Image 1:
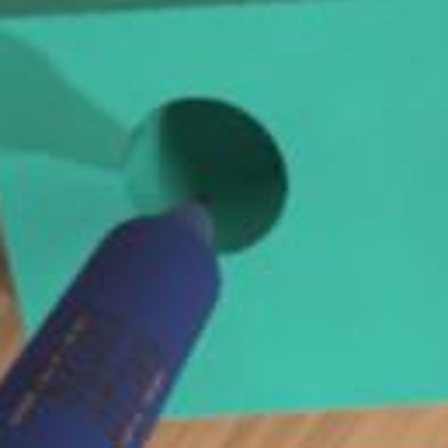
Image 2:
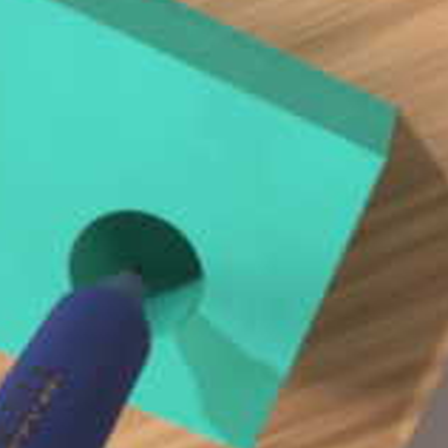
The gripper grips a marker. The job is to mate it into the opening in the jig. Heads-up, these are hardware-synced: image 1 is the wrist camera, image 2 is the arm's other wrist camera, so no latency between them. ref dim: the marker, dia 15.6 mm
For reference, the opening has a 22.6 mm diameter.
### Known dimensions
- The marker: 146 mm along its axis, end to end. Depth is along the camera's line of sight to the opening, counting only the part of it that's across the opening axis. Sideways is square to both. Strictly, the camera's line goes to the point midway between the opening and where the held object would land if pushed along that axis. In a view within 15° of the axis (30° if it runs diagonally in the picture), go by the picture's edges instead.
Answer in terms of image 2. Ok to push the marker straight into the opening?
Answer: Yes. It's lined up and straight, so push it straight in.
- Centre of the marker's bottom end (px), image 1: [204, 199]
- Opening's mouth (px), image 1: [205, 178]
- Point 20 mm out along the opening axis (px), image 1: [174, 227]
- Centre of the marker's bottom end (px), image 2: [138, 269]
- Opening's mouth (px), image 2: [136, 276]
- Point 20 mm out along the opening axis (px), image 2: [110, 321]
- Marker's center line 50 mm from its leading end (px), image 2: [64, 396]
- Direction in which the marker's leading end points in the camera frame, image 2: [0.01, -0.50, 0.86]
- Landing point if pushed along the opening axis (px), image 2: [141, 264]
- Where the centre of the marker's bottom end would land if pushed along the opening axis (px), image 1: [207, 194]
